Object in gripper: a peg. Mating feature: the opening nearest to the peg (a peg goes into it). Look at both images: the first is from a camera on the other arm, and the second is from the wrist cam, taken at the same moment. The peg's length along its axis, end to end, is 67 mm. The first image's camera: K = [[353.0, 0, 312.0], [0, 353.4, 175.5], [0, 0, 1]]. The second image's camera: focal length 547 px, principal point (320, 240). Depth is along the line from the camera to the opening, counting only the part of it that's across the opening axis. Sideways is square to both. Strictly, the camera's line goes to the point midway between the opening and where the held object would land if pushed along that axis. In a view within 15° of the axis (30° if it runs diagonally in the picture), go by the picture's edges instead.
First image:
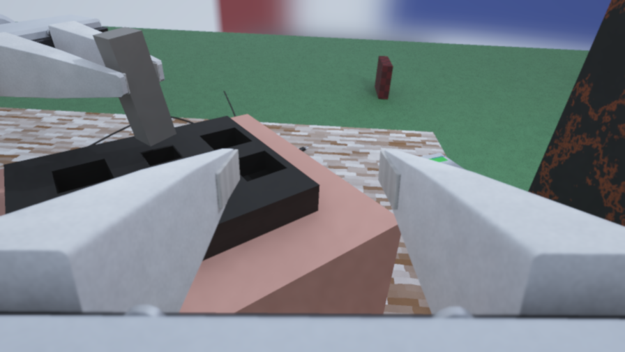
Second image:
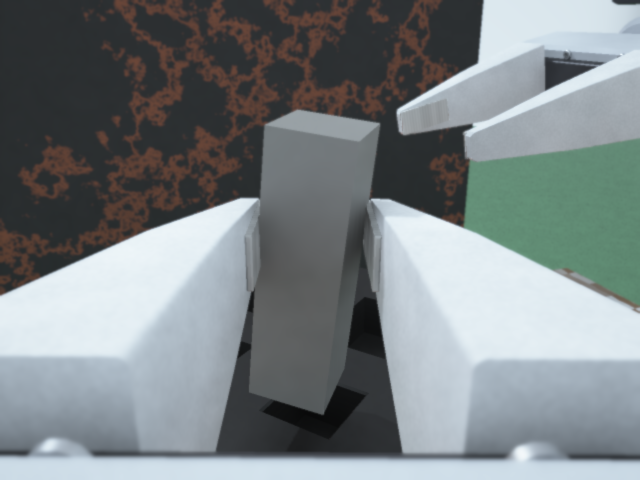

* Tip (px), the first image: (156, 136)
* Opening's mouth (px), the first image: (161, 154)
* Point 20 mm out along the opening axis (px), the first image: (155, 127)
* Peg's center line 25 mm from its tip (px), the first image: (143, 101)
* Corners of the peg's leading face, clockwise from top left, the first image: (135, 138), (160, 126), (176, 133), (150, 146)
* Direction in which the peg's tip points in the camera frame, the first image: [0.07, 0.80, 0.59]
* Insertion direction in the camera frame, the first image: [-0.04, 0.85, 0.53]
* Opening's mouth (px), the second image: (315, 401)
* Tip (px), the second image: (298, 379)
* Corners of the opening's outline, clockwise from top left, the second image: (261, 410), (304, 371), (366, 393), (328, 437)
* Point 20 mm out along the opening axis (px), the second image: (314, 338)
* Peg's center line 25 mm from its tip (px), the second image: (307, 296)
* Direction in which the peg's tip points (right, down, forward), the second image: [-0.10, 0.91, 0.41]
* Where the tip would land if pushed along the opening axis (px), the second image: (299, 415)
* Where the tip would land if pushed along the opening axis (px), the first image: (159, 150)

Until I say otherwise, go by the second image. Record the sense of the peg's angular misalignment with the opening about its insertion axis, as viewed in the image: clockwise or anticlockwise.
anticlockwise

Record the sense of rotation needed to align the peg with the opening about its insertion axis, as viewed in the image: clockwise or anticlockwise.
clockwise

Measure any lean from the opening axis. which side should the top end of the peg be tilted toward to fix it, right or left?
left

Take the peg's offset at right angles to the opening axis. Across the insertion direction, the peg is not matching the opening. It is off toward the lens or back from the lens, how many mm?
Toward the lens, 6 mm.

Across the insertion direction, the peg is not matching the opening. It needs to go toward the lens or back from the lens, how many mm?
Back from the lens, 6 mm.

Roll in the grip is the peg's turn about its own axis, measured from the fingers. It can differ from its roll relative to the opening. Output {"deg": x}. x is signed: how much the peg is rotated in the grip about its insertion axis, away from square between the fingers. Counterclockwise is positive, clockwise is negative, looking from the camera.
{"deg": -18}

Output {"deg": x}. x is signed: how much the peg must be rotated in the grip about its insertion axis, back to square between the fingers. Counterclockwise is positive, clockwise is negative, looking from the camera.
{"deg": 18}

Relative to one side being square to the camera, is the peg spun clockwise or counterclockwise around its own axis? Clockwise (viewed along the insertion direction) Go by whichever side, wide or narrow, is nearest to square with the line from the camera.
Clockwise

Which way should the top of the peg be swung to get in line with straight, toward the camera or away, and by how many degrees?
Away from the camera, 4°
